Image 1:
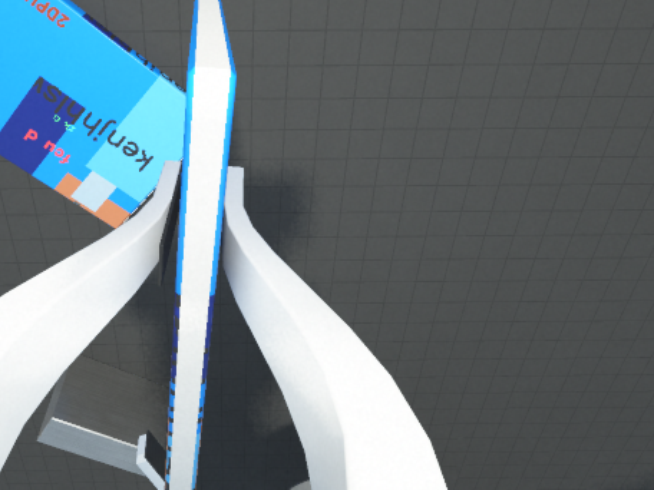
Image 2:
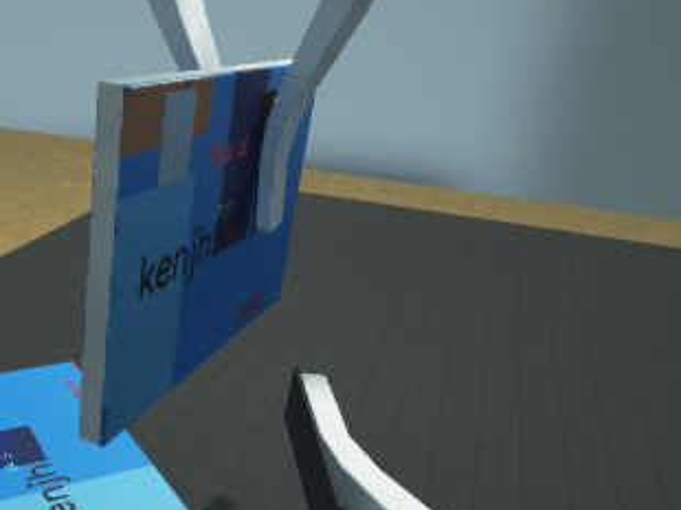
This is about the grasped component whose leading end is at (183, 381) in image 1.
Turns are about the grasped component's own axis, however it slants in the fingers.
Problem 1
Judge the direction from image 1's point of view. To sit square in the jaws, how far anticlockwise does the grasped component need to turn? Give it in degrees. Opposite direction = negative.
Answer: -5
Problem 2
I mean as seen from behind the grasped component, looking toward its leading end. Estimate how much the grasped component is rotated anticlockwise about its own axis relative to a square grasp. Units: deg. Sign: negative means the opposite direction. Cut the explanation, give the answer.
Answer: 5
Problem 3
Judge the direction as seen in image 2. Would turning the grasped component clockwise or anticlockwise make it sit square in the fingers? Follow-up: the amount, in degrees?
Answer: Anticlockwise, 5 deg
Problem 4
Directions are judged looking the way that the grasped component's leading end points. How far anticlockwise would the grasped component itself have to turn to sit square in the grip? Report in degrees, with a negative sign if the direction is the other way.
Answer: -5
